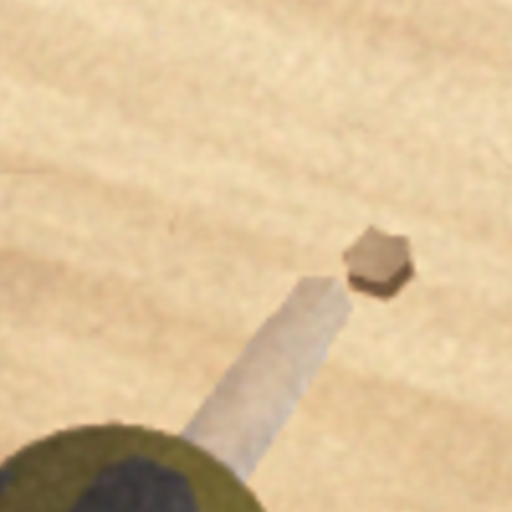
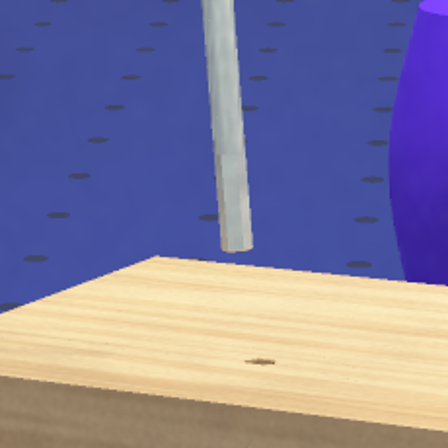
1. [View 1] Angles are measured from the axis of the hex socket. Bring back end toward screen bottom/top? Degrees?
Toward screen bottom, 2°

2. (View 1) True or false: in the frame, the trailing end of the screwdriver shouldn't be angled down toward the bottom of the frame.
False

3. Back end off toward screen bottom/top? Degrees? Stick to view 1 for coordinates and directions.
Toward screen top, 2°

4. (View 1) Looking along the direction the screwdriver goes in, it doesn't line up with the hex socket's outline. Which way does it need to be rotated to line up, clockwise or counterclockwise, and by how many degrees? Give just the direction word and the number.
clockwise 16

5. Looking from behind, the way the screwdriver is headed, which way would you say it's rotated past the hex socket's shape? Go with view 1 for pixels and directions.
Counterclockwise.

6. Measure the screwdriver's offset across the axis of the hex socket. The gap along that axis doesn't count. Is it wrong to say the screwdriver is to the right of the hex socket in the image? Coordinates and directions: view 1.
Yes

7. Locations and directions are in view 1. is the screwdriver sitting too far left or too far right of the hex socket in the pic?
too far left

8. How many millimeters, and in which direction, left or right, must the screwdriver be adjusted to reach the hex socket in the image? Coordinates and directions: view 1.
3.0 mm, right

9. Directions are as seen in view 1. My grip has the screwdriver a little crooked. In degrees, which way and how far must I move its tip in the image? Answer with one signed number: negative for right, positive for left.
8°

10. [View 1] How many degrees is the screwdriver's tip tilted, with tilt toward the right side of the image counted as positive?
8°

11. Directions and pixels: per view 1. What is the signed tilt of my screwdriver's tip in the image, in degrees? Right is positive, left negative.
8°
